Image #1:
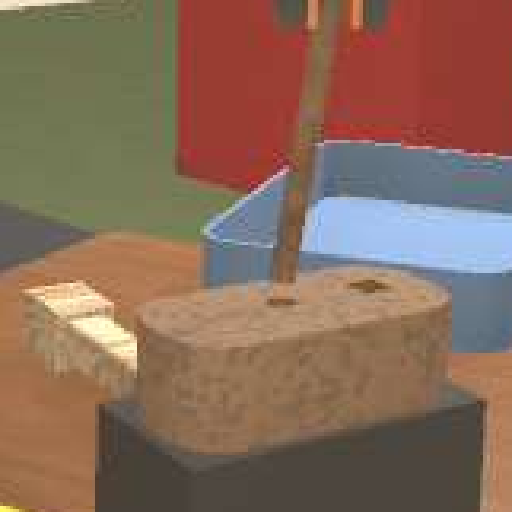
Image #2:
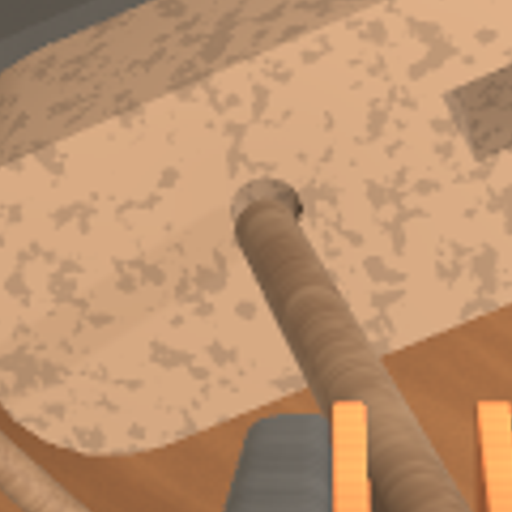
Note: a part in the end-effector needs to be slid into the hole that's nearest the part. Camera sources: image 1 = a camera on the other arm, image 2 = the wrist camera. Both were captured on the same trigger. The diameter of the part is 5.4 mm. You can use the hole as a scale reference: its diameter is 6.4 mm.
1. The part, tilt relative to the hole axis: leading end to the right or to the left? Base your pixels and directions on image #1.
Left
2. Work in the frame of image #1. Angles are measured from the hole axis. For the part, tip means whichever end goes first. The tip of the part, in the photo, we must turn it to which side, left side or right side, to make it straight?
right
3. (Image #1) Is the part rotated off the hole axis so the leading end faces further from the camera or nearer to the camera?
Nearer
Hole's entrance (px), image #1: (281,302)
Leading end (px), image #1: (281,282)
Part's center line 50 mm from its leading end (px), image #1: (322,43)
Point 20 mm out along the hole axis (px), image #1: (284,207)
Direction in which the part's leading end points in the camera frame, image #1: [-0.18, 0.98, -0.12]
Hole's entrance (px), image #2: (266,209)
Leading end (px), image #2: (265,229)
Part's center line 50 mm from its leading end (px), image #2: (390,457)
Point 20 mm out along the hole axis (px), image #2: (262,343)
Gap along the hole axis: 4 mm
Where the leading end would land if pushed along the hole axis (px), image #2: (266,204)
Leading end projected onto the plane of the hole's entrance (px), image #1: (280,301)
